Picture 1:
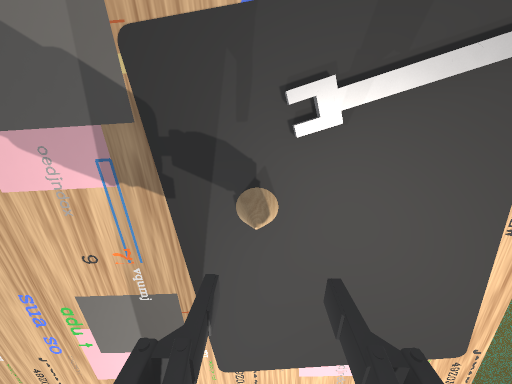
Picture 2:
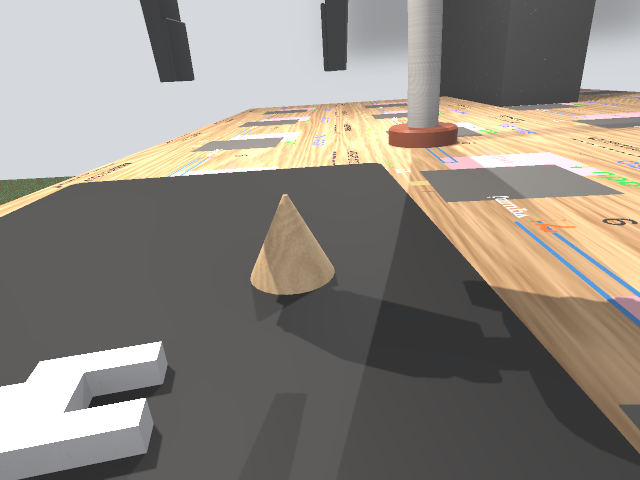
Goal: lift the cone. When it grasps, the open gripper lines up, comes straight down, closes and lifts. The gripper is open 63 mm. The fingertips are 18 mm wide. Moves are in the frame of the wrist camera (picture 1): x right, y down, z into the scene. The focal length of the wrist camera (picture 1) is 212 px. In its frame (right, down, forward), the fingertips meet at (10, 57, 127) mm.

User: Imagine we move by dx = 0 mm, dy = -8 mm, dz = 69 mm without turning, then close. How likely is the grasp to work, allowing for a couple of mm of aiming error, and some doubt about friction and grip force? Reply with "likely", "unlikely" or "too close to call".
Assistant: unlikely
